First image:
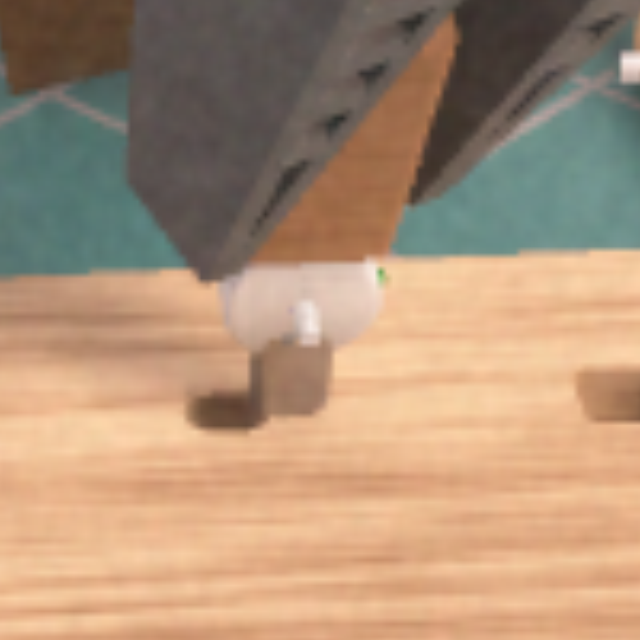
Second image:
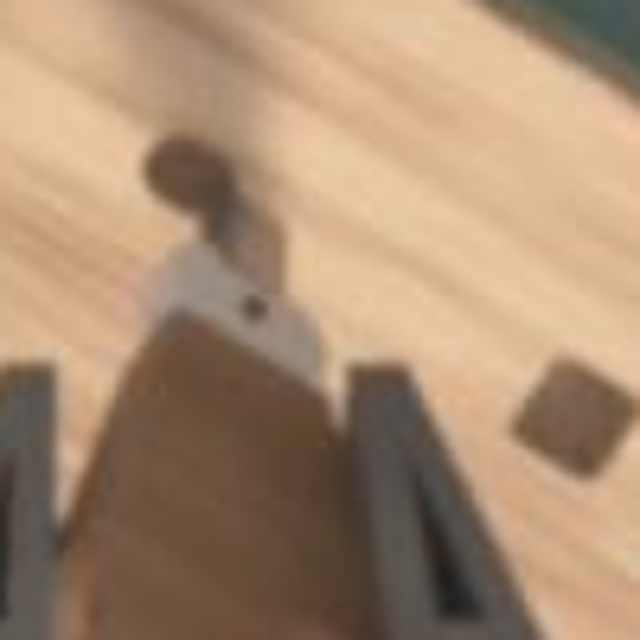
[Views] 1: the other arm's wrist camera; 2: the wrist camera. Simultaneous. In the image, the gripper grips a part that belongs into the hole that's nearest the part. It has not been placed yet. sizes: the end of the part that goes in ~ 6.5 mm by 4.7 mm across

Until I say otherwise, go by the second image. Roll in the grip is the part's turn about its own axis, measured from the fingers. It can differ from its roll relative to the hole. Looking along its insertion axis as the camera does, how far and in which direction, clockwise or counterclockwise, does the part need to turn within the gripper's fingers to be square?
It needs to turn 31° counterclockwise in the fingers.

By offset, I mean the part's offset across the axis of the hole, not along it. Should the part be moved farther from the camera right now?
No

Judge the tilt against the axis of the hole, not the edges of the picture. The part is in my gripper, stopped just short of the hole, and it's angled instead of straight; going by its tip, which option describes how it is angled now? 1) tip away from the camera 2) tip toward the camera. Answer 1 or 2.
2

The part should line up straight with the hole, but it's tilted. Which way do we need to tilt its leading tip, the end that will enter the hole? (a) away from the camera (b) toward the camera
a

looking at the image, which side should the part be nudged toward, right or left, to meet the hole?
left

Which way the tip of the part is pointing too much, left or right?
It points too much to the right.
